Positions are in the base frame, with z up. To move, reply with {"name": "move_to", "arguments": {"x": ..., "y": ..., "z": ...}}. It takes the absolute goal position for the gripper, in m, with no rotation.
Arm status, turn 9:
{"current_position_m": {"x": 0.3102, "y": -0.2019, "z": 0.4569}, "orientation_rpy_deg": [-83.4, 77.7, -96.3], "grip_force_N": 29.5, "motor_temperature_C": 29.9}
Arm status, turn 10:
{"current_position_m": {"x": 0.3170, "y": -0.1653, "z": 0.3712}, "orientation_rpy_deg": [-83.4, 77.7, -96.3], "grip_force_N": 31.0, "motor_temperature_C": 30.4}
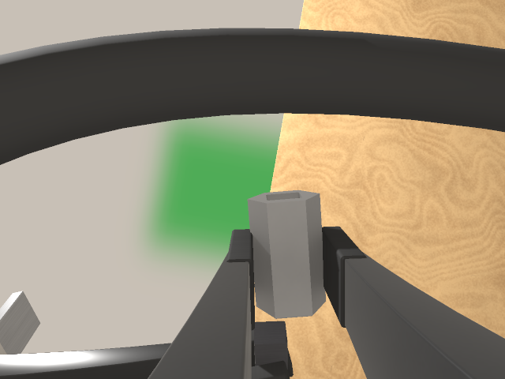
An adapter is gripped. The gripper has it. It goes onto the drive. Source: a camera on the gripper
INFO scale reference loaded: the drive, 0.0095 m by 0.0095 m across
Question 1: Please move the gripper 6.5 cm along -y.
{"name": "move_to", "arguments": {"x": 0.3170, "y": -0.2303, "z": 0.3712}}
